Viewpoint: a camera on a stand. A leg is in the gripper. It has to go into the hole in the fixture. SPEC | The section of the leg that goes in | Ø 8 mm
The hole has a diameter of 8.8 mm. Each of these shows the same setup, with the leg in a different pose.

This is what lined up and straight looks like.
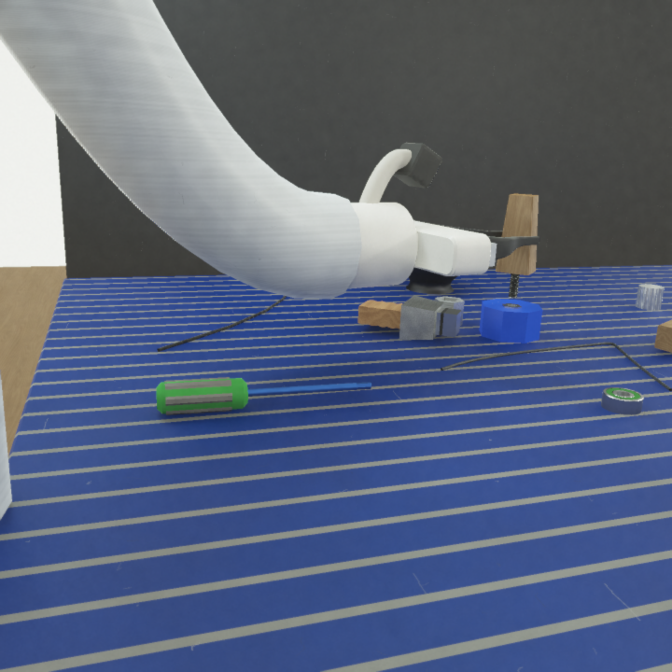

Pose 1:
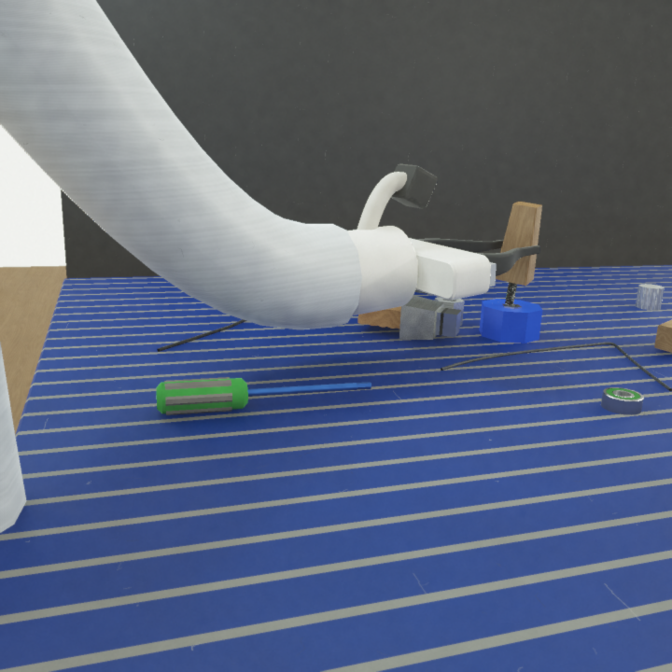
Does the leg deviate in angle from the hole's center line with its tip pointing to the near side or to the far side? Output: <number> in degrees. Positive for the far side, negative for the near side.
+3.9
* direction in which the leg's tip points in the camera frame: [-0.09, 0.93, 0.35]

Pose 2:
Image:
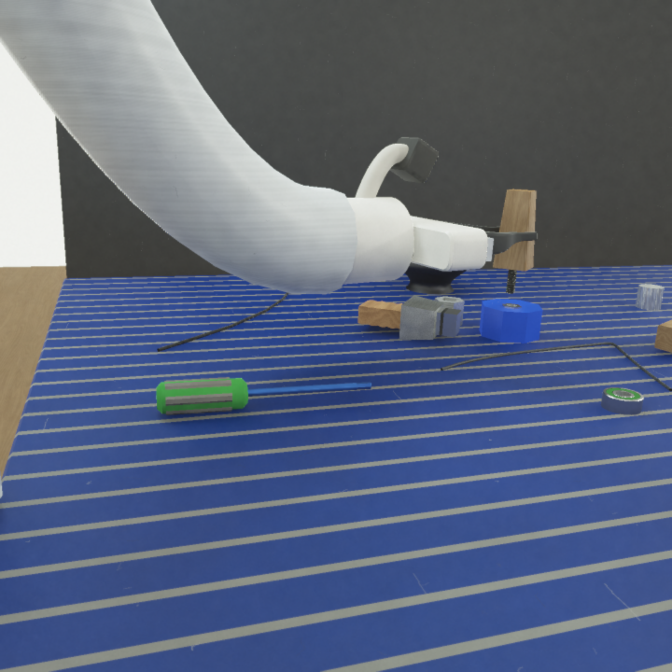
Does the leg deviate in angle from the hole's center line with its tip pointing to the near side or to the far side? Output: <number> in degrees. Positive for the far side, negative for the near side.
-0.2
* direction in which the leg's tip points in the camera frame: [-0.04, 0.96, 0.27]

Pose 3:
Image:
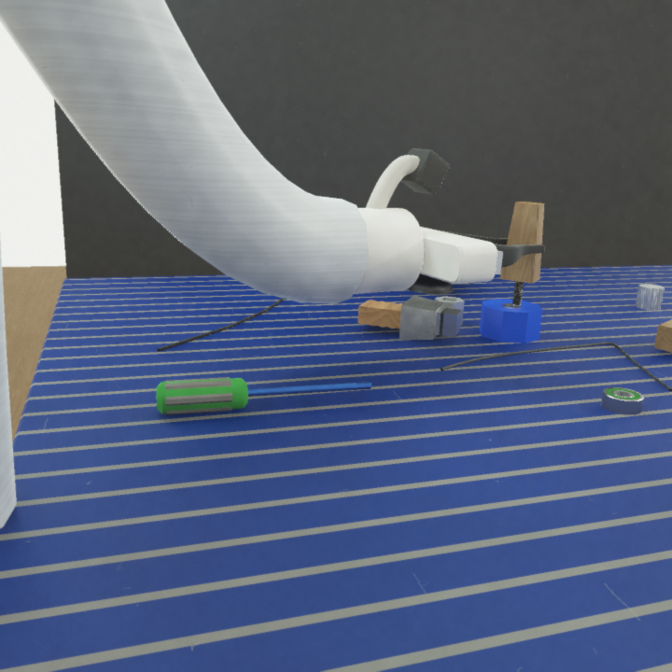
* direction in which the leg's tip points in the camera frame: [-0.06, 0.96, 0.27]

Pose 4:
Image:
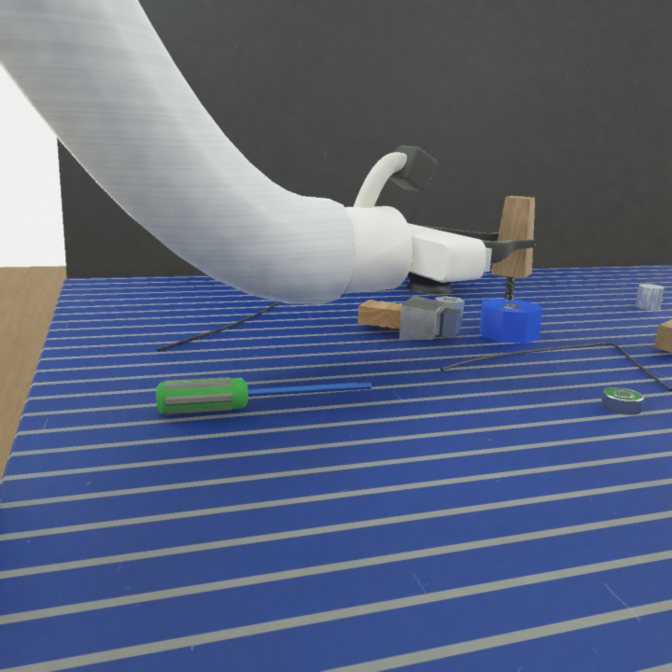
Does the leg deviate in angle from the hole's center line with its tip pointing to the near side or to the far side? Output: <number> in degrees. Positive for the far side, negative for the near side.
+0.9
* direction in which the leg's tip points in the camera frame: [-0.04, 0.96, 0.29]

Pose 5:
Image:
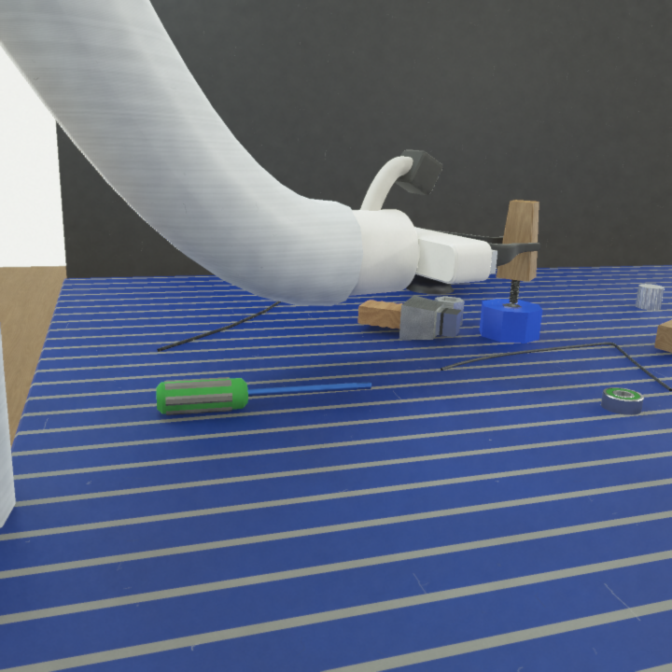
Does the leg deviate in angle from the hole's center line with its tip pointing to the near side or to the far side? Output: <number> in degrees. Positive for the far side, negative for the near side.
0.0
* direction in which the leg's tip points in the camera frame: [-0.04, 0.96, 0.27]

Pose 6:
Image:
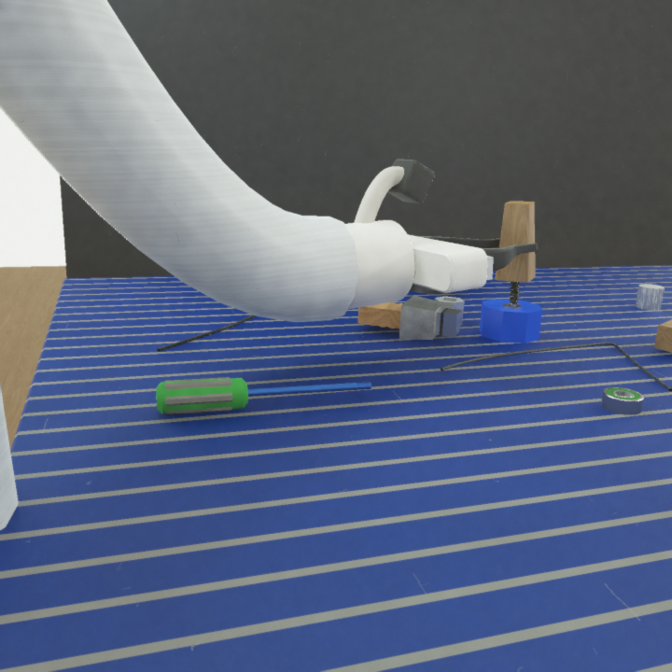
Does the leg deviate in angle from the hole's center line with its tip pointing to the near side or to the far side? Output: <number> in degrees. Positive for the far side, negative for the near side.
+1.3
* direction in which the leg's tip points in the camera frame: [0.02, 0.96, 0.28]

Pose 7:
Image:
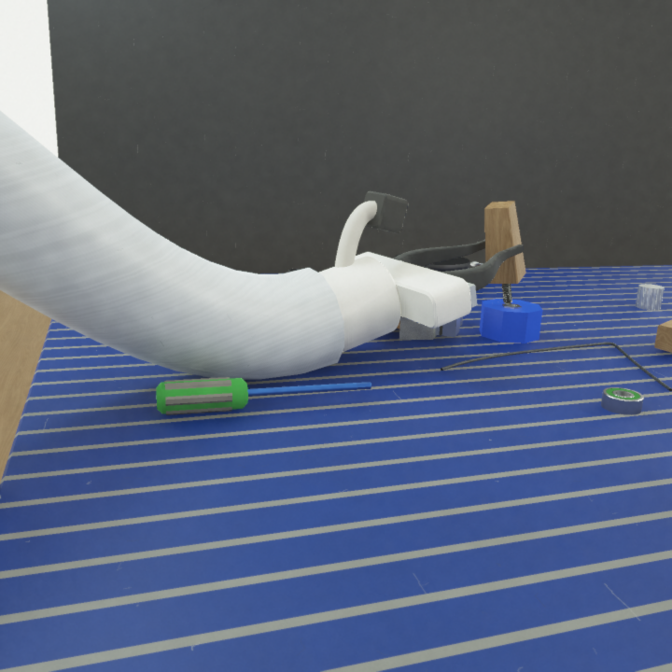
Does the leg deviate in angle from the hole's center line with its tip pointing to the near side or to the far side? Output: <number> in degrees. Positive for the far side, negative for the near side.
+10.3
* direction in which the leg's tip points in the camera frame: [0.17, 0.90, 0.39]
